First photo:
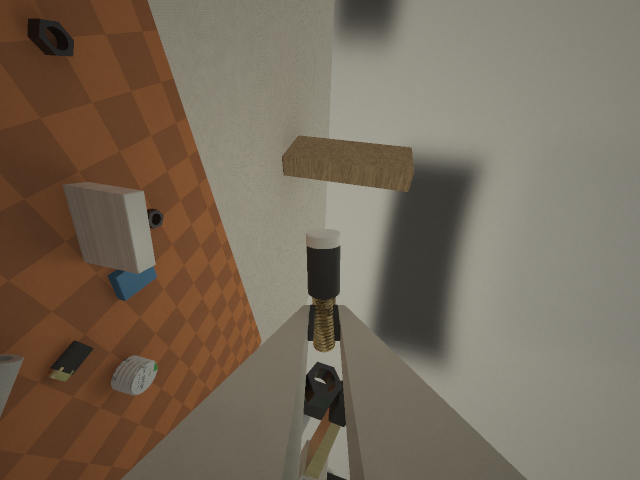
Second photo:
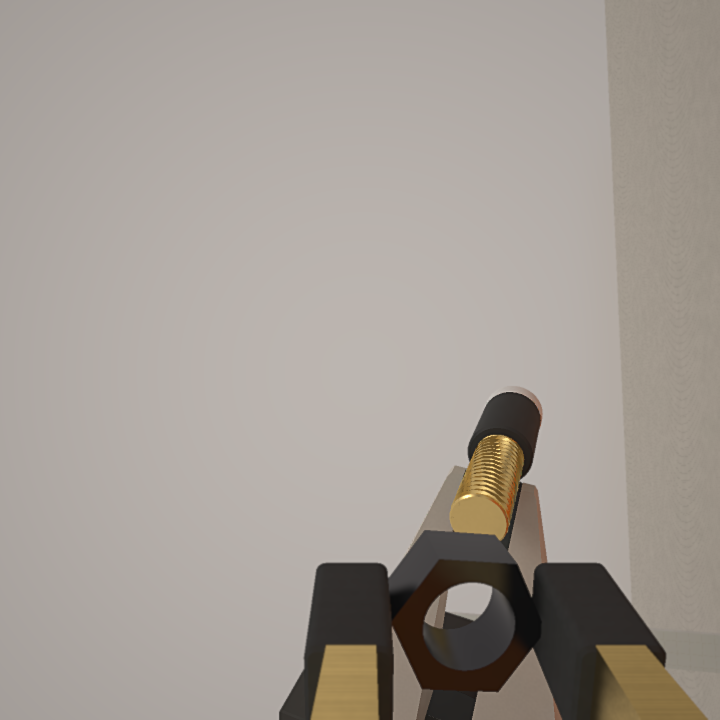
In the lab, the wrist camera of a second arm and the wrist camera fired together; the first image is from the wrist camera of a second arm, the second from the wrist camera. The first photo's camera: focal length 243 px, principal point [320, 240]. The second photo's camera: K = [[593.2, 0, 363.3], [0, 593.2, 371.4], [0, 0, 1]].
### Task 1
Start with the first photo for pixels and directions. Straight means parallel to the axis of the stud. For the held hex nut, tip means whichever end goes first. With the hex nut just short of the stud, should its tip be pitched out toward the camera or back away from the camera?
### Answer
Back away from the camera
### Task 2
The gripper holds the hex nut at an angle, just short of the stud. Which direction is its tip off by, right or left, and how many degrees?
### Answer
Right, 24 degrees
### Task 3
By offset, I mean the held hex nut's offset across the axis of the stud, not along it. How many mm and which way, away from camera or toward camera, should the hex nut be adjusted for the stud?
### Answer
3.0 mm toward the camera.
